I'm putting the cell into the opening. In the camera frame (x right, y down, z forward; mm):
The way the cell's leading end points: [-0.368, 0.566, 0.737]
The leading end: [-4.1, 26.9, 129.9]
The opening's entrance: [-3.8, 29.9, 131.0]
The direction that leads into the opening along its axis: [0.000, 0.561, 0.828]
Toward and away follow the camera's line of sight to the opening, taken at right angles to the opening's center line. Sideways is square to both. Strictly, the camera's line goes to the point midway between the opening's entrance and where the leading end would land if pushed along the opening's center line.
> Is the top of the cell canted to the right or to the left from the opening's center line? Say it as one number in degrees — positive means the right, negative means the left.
22
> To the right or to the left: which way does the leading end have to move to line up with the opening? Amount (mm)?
Right, 0.1 mm
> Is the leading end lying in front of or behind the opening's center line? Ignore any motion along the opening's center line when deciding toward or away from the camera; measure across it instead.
Behind
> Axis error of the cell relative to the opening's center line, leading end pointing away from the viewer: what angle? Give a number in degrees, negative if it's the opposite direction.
-2
